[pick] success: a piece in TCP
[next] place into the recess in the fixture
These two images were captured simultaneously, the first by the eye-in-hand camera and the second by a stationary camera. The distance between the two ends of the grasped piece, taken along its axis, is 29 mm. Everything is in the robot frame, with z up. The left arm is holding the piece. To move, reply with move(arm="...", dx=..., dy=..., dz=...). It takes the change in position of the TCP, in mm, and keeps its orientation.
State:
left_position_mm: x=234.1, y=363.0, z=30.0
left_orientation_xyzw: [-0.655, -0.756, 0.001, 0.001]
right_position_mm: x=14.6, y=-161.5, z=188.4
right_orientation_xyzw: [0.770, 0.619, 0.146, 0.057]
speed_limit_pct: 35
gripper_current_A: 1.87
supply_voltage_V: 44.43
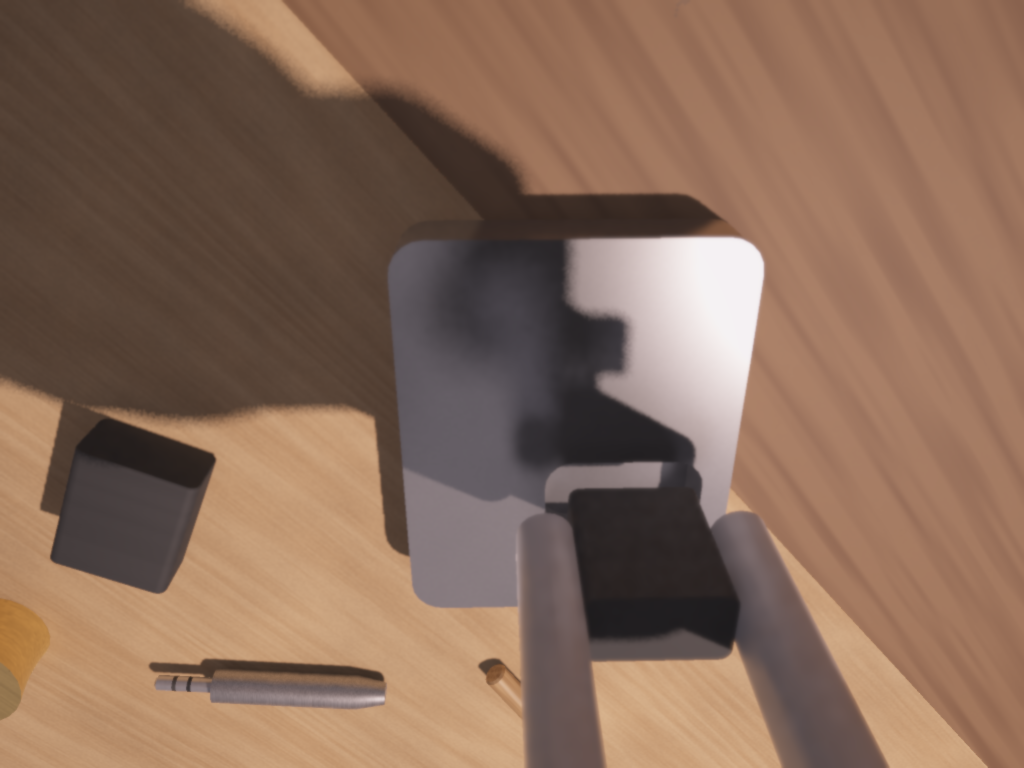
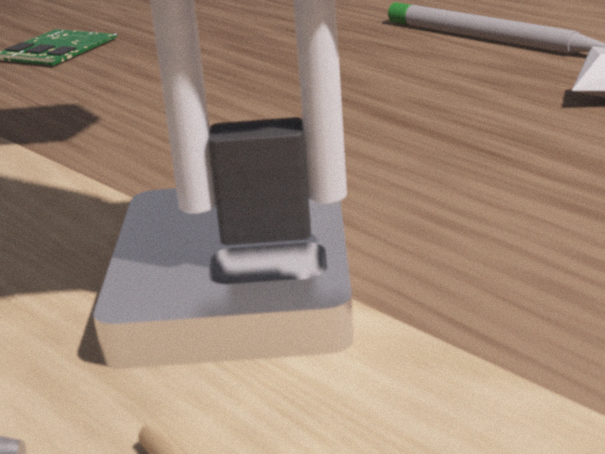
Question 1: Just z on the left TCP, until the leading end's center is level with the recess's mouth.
move(arm="left", dx=0.0, dy=0.0, dz=-7.5)
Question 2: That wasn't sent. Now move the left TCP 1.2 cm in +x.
move(arm="left", dx=12.0, dy=0.0, dz=0.0)
